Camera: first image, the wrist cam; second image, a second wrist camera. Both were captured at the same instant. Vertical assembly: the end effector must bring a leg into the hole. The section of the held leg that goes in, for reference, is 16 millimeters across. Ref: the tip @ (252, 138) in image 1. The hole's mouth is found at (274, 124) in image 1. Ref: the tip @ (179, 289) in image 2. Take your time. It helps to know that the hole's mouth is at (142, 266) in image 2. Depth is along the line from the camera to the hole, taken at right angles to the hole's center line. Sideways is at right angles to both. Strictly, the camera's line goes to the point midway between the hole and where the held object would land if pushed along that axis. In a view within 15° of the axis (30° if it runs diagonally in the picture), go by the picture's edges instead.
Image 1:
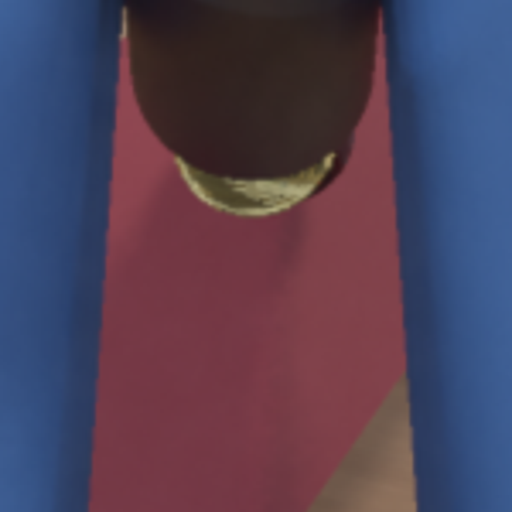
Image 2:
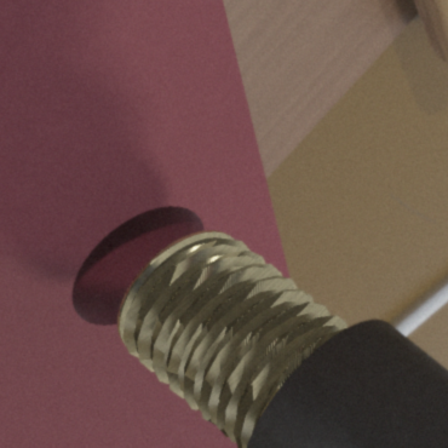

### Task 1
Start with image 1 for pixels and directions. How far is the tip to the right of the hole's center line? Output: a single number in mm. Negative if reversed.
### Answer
-1.7
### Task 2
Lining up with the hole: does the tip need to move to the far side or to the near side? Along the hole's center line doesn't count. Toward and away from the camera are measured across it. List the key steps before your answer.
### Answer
Image 1: tip at (252, 138), hole at (274, 124)
Image 2: tip at (179, 289), hole at (142, 266)
Let g be the gap along the axis, d the offset away from image 1's camera, and s the offset to the right in image 1
s ≈ -1.7 mm
In image 1 it looks -1.8 mm out along the axis: 0.29 g + 0.96 d + 0.02 s = -1.8
In image 2 it looks 4.5 mm out along the axis: 0.8 g + 0.6 d + 0.1 s = 4.5
Solving: g = 9.3 mm, d = -4.7 mm
Answer: Far side
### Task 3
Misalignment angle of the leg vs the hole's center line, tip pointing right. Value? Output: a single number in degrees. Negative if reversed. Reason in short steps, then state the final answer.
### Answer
Tip at (252, 138)
30 mm back along its center line: (252, 34)
If it were straight, that would be at (278, 36)
The difference has a component of 25.6 px left
At about 12.46 px/mm, that's 25.6 / 12.46 = 2.1 mm
Its tail end leans asin(2.1 / 30) = 4° that way, so its tip points right
Answer: +4
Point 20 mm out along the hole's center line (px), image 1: (291, 64)
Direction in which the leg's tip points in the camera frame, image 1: [0.00, 0.37, 0.93]
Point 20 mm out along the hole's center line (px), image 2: (248, 370)
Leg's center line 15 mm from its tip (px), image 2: (271, 365)
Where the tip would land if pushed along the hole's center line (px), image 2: (130, 241)
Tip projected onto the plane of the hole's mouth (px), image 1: (246, 163)
